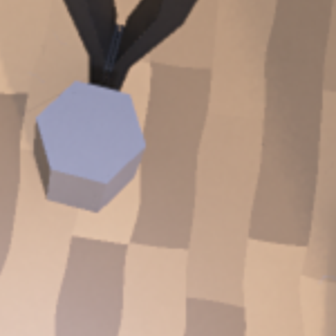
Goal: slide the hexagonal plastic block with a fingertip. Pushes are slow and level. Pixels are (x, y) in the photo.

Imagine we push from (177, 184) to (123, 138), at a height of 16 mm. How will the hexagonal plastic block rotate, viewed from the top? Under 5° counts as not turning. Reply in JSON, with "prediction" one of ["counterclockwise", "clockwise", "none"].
{"prediction": "counterclockwise"}
